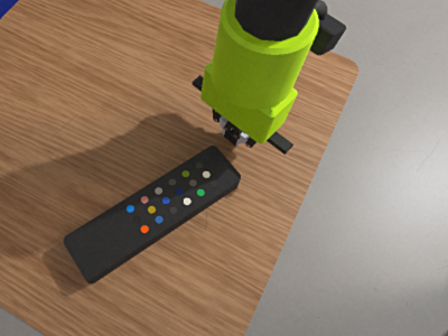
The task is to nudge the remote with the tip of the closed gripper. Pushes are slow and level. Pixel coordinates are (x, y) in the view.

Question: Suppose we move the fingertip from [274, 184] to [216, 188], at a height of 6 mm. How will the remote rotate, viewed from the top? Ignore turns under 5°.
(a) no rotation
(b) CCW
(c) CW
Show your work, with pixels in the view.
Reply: In the view, it goes mostly left.
The center of mass is at [155, 211].
The push's line passes above the center of mass.
Pushing left, above the center of mass, turns it counterclockwise.
Answer: b
